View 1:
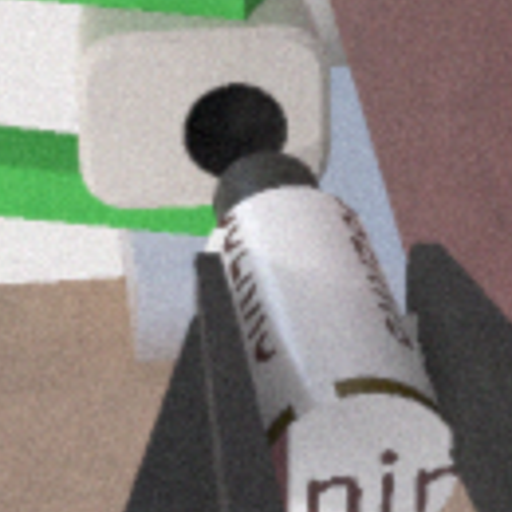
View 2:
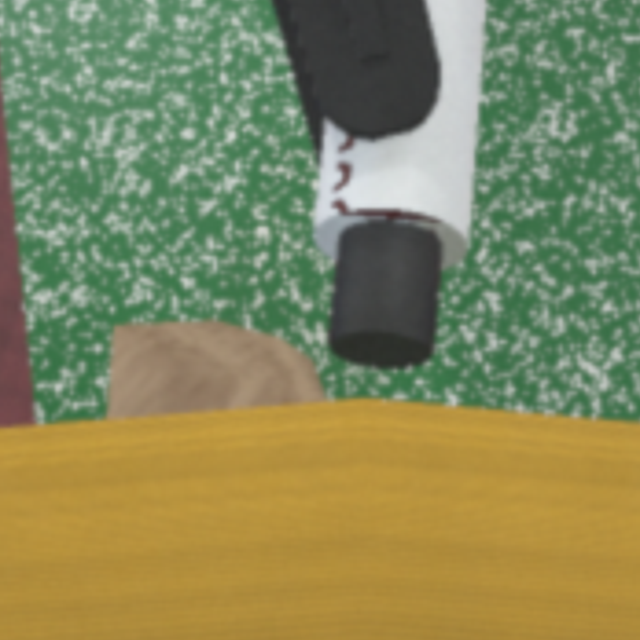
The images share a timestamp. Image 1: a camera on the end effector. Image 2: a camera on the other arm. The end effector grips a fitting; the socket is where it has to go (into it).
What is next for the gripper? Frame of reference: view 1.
Tilt the fitting's back end 3° left and 5° to the near side, pivoting on its tip. Move the fitting 1.7 mm left and 0.6 mm to the near side. Then slide it straight in.

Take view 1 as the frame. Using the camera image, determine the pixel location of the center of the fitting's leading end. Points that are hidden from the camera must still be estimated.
(265, 196)

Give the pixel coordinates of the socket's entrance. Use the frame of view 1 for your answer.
(235, 132)

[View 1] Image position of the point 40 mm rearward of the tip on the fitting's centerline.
(345, 434)

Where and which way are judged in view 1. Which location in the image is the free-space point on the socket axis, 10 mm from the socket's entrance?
(243, 169)

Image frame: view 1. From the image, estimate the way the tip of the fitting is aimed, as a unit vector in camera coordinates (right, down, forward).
[-0.12, -0.46, 0.88]

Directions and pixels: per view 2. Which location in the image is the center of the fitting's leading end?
(380, 351)

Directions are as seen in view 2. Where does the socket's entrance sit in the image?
(377, 501)

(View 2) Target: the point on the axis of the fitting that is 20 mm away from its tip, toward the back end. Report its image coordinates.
(396, 179)

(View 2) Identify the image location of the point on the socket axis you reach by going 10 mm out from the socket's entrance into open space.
(377, 404)

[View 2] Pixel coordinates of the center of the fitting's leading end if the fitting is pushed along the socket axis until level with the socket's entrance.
(380, 505)

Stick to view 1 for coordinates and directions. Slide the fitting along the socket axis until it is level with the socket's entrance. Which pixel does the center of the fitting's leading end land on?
(251, 133)
